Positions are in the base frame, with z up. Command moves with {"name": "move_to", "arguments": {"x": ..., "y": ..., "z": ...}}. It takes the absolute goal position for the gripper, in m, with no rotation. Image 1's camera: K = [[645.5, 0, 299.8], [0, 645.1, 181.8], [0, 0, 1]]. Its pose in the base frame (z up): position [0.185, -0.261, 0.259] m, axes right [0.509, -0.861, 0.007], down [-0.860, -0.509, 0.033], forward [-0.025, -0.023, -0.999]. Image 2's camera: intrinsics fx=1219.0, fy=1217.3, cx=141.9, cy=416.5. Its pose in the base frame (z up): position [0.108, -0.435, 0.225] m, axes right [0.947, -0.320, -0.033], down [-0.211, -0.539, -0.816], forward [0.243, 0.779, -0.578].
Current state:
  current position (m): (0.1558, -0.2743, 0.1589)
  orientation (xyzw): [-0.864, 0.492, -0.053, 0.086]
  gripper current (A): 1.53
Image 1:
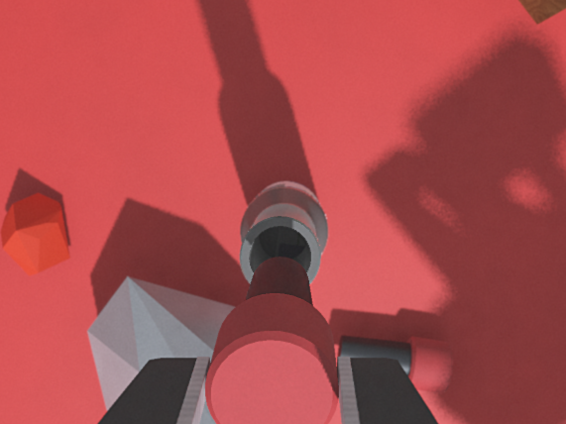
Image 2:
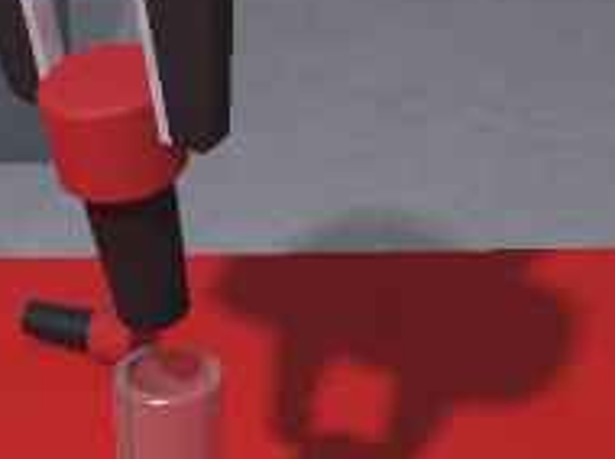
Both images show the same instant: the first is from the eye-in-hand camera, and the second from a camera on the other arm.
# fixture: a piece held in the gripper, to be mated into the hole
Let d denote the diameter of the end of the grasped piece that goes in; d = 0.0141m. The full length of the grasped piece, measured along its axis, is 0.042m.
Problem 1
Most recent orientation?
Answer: [-0.864, 0.492, -0.053, 0.086]

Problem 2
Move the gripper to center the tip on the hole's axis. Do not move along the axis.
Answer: {"name": "move_to", "arguments": {"x": 0.1586, "y": -0.2722, "z": 0.1589}}
